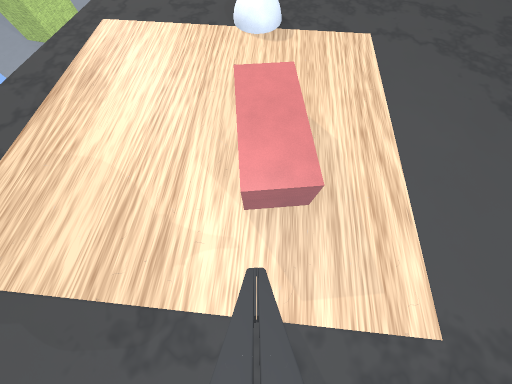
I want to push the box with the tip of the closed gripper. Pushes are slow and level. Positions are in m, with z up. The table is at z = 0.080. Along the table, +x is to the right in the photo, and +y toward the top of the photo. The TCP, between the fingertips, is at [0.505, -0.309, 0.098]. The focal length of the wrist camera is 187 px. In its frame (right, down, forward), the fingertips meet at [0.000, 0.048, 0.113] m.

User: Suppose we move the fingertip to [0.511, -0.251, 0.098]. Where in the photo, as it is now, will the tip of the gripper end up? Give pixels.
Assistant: [264, 182]

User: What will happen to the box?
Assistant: It slides along with almost no turn.
